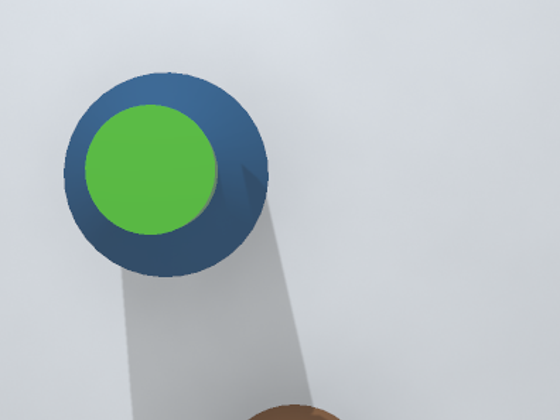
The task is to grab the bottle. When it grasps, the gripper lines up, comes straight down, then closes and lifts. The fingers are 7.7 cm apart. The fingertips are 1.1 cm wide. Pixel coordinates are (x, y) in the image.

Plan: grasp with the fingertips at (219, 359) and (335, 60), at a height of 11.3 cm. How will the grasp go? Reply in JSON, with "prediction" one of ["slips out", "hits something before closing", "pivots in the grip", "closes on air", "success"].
{"prediction": "closes on air"}
